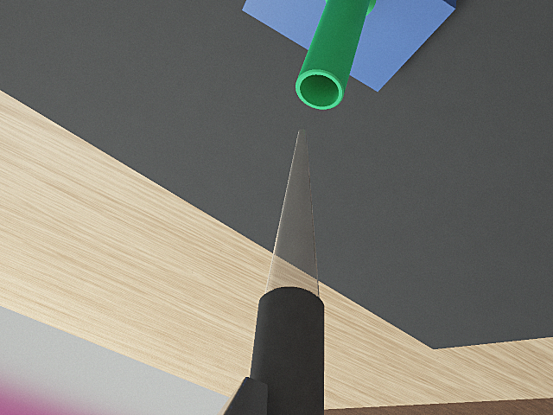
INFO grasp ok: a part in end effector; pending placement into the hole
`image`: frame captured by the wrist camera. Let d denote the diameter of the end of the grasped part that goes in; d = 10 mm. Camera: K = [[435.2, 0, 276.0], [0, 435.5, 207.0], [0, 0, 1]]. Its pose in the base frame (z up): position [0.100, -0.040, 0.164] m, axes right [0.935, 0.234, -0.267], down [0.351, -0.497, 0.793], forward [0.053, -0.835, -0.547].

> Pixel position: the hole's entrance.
(319, 91)
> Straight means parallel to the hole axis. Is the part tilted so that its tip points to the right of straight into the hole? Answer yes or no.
no
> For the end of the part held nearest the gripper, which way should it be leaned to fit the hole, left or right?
left
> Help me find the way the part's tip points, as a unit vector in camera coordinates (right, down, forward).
[0.08, -0.73, 0.68]
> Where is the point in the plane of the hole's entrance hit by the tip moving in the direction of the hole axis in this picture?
(317, 87)
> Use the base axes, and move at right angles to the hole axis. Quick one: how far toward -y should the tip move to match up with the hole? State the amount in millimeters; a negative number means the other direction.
1.1
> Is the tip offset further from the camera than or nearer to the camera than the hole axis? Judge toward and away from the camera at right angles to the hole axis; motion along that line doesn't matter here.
Nearer
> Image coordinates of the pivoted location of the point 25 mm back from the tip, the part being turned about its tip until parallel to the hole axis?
(276, 210)
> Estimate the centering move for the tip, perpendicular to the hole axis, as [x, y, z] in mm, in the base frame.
[0.9, -1.1, 0.0]
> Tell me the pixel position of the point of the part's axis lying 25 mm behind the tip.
(297, 203)
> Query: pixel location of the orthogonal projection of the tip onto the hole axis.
(304, 136)
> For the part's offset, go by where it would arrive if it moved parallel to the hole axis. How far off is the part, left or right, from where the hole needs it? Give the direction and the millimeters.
0.8 mm left
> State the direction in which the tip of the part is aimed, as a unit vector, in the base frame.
[-0.15, -0.18, -0.97]
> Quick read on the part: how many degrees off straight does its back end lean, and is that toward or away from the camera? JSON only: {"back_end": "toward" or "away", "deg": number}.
{"back_end": "toward", "deg": 10.0}
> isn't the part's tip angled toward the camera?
no
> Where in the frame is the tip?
(302, 132)
